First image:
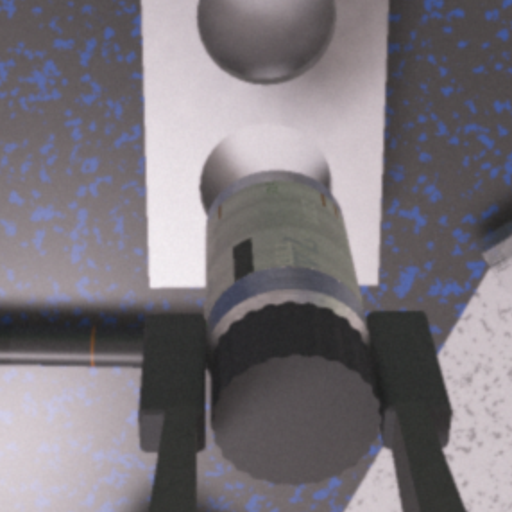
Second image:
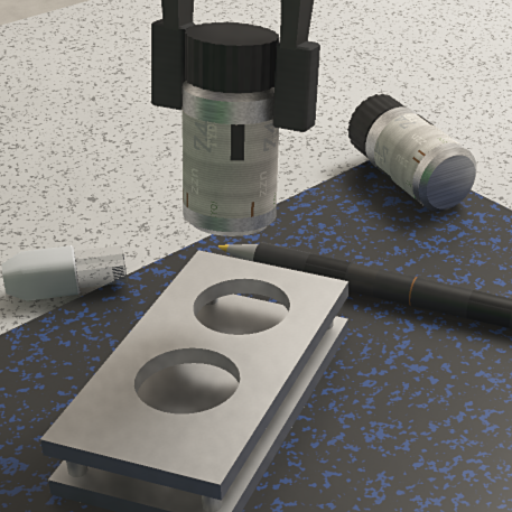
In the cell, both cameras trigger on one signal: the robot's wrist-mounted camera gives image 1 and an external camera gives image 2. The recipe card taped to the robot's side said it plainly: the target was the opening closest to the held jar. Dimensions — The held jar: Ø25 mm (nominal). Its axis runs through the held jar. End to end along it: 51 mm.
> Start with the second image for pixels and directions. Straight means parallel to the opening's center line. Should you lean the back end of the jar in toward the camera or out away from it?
toward

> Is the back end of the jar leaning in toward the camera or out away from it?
away

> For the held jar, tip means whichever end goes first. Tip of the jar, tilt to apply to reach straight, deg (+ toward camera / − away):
-9.2°

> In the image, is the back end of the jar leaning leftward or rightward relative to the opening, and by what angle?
Rightward, 4.0°

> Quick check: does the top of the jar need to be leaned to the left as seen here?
Yes.

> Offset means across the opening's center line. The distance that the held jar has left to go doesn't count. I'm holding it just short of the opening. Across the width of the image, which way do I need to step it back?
To the right.

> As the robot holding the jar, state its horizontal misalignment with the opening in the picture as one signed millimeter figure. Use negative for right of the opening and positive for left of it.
+2.0 mm

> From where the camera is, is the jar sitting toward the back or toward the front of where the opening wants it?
front

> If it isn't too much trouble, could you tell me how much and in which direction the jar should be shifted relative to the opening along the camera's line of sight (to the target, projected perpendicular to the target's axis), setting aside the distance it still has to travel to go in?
4.2 mm away from the camera

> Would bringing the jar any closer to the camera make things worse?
Yes
